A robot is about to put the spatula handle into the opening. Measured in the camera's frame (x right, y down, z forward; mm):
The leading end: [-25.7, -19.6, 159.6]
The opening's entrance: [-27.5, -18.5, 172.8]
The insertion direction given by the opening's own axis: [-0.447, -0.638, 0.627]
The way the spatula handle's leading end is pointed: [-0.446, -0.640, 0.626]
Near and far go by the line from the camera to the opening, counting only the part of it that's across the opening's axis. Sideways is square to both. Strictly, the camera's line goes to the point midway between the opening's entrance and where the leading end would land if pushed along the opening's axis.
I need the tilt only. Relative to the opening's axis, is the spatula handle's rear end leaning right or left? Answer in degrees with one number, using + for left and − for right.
0.1
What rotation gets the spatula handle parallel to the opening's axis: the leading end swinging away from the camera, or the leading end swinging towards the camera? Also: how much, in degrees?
Away, 0.1°
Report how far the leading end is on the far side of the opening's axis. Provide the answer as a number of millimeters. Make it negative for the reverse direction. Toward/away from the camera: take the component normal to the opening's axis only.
-10.4
